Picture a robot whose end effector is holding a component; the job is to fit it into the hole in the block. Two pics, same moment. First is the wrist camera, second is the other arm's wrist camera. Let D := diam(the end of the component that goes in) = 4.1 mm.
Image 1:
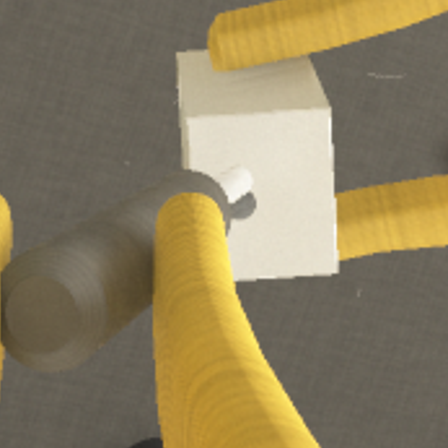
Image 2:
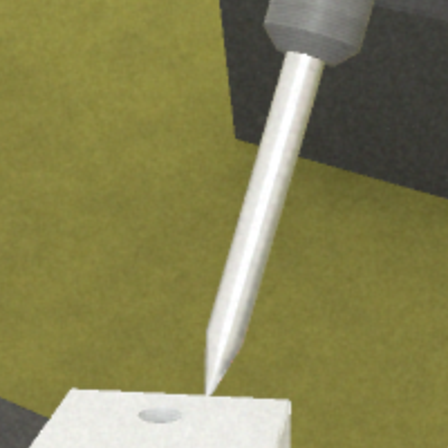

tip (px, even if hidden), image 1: (245, 175)
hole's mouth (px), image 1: (239, 204)
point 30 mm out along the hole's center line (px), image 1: (259, 294)
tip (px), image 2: (208, 394)
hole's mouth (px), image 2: (160, 414)
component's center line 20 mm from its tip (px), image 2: (261, 211)
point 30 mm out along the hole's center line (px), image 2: (156, 136)
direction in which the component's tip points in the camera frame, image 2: [-0.27, 0.96, 0.06]
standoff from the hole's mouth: 3 mm
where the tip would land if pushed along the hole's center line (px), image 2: (208, 420)
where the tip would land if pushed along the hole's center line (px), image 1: (243, 168)

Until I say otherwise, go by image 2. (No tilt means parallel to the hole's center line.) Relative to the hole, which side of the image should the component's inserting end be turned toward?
Right

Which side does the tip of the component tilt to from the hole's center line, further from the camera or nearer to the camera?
nearer

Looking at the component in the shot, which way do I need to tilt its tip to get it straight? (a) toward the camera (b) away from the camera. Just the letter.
b

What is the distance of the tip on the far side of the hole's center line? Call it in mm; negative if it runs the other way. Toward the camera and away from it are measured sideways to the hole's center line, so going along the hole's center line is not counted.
-2

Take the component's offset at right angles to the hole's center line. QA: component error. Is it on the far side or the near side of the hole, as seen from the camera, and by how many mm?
Near side, 2 mm

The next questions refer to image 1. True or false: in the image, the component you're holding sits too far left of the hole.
False

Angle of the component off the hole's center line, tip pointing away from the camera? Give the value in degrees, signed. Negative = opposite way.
17
